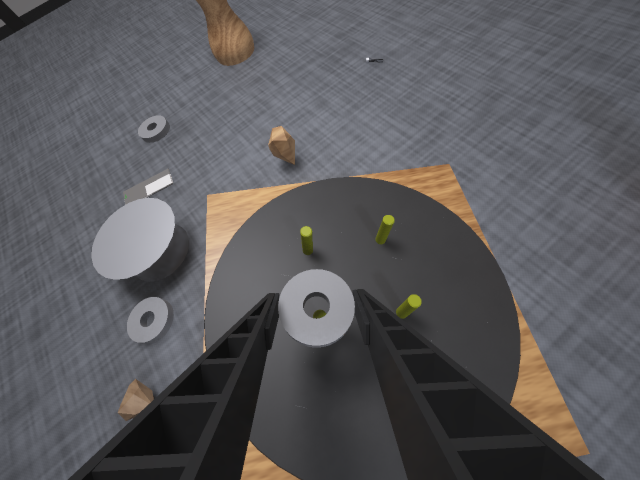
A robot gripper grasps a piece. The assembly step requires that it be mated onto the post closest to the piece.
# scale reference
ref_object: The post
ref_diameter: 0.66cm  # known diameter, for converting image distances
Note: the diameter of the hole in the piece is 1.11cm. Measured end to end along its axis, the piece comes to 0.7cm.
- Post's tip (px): [319, 316]
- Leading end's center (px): [316, 309]
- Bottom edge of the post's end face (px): [319, 322]
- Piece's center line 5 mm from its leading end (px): [316, 306]
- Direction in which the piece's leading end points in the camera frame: [0.00, 0.46, 0.89]
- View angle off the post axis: 12°
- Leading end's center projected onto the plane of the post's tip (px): [316, 316]
